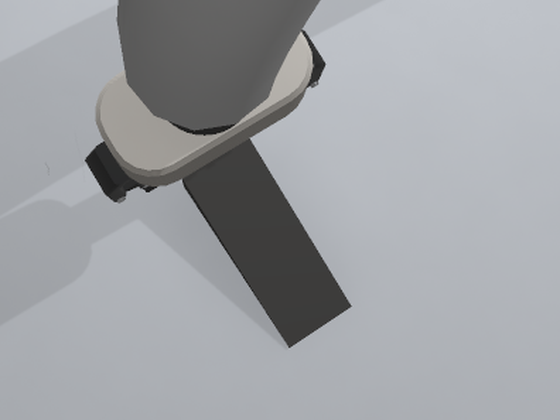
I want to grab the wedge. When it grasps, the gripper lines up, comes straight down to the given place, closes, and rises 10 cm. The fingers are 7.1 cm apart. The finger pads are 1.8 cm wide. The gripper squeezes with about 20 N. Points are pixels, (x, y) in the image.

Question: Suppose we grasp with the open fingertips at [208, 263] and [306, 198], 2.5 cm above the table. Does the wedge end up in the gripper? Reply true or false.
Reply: true
